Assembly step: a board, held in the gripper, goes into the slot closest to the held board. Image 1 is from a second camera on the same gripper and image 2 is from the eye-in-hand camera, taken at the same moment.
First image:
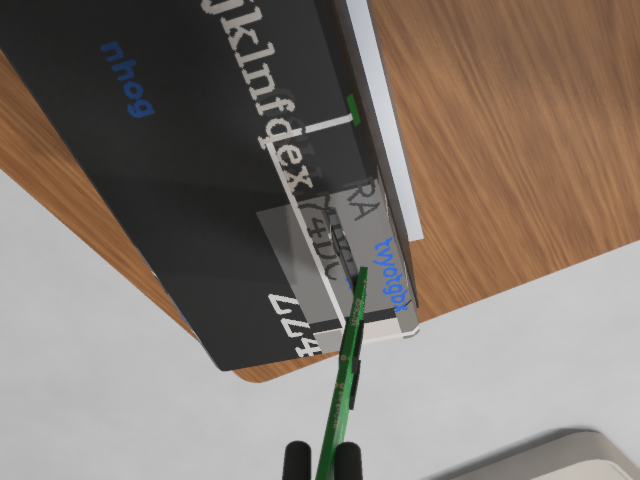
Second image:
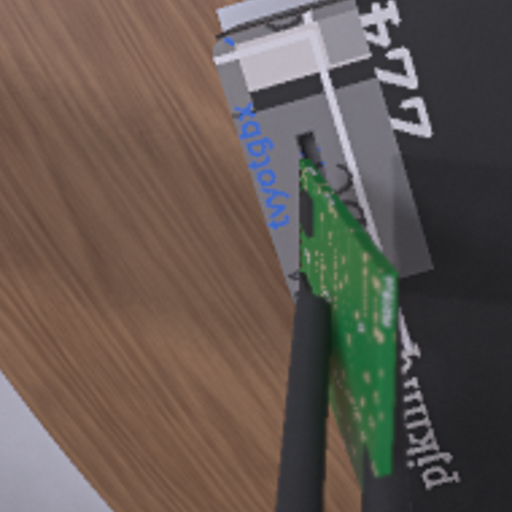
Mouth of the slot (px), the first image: (344, 256)
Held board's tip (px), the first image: (360, 309)
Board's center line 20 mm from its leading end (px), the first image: (345, 385)
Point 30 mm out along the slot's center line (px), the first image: (346, 349)
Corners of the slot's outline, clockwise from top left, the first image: (321, 211), (334, 208), (365, 295), (353, 297)
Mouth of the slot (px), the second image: (326, 205)
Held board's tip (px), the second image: (303, 237)
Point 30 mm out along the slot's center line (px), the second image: (320, 259)
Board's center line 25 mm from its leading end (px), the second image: (324, 281)
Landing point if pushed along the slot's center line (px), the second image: (309, 206)
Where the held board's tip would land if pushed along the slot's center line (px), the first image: (358, 255)
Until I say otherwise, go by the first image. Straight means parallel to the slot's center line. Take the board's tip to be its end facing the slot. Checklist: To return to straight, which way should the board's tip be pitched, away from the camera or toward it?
The tip should be pitched 3.7° away from the camera.
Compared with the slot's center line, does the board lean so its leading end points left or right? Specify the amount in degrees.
10.6° right
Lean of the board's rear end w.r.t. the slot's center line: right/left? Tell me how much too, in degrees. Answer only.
10.6° left
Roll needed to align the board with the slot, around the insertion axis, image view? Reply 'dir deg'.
ccw 17.6
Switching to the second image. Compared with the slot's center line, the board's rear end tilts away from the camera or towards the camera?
Towards
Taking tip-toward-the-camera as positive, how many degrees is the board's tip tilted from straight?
-5.8 degrees
